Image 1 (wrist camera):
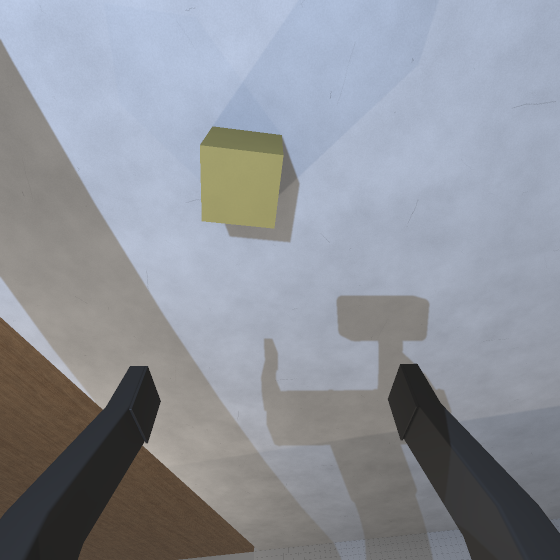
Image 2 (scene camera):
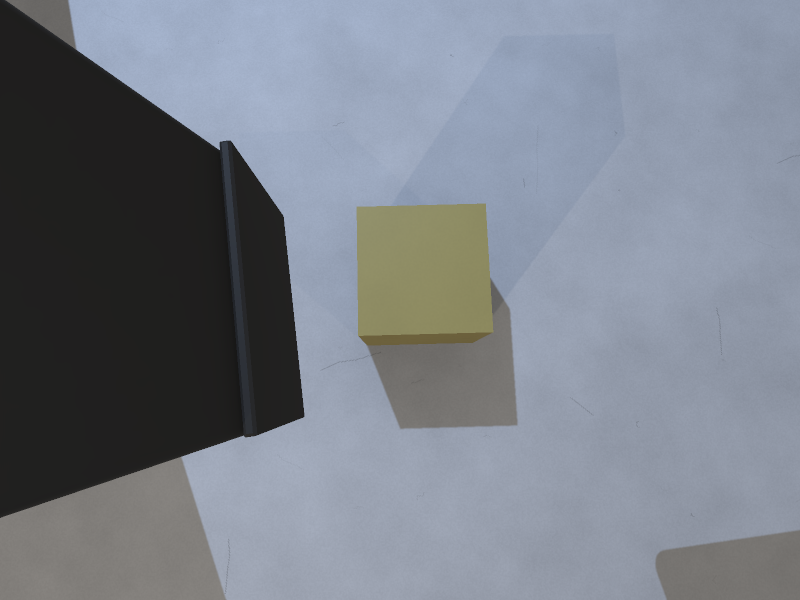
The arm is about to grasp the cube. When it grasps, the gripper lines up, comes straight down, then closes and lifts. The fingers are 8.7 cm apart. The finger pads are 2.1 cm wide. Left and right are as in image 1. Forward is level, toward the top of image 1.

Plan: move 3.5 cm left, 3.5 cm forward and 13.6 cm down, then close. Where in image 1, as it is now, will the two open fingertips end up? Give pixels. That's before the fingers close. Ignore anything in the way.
(150, 166) and (287, 167)

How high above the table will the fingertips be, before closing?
2.2 cm

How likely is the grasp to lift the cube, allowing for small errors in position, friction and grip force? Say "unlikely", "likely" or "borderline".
likely
